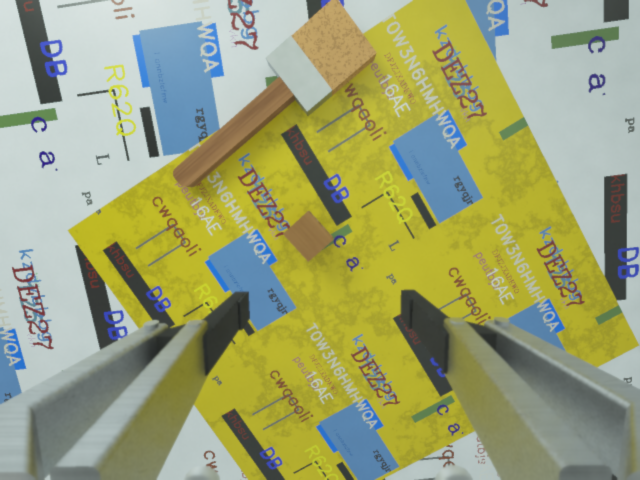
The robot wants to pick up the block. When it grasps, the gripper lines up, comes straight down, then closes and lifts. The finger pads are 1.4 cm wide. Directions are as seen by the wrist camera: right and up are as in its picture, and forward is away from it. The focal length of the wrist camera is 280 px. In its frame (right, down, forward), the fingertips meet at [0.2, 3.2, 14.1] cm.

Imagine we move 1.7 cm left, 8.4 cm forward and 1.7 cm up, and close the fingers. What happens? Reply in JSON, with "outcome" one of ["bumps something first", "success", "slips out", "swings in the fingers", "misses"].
{"outcome": "misses"}

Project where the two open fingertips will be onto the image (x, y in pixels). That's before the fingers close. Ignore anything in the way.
[254, 259] and [349, 258]

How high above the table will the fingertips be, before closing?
3.1 cm

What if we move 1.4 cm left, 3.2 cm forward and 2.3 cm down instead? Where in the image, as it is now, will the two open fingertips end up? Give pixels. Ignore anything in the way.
[239, 330] and [362, 329]

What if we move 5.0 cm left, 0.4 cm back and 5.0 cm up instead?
[145, 204] and [299, 202]
